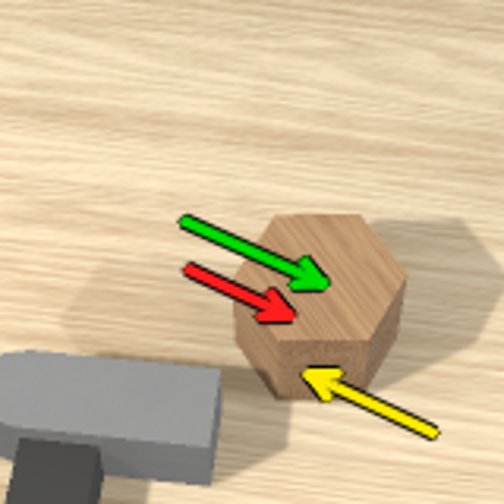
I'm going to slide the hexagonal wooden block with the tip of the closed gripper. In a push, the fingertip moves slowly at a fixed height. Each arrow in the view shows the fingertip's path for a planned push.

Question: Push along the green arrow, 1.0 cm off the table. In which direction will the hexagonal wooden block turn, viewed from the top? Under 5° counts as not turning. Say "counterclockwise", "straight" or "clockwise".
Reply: clockwise
